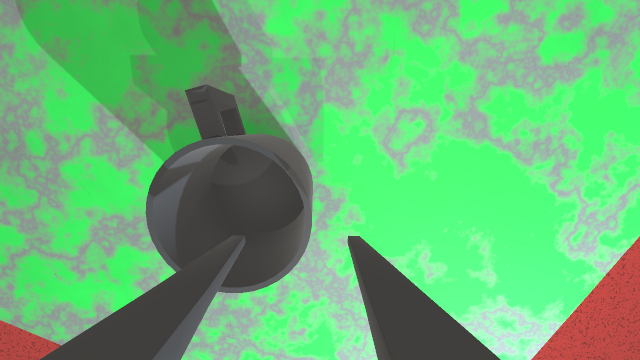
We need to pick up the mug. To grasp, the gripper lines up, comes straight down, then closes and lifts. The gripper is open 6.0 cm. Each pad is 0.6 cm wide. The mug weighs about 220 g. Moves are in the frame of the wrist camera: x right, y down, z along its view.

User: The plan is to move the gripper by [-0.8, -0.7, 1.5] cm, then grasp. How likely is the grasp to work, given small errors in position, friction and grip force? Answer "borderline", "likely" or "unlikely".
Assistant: likely
